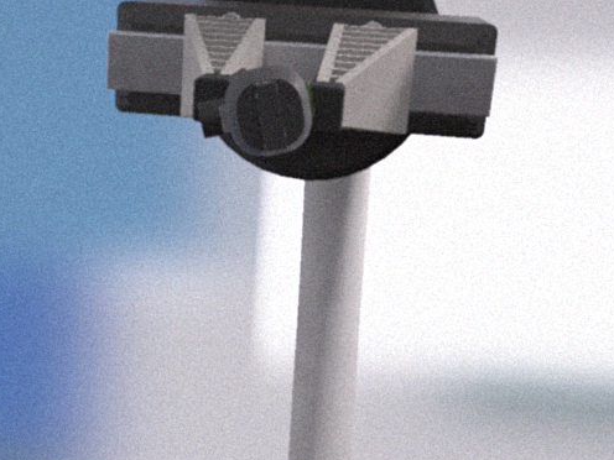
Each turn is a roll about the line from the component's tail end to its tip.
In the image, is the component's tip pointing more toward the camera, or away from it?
Toward
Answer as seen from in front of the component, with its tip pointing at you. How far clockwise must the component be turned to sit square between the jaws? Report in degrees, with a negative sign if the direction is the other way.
15
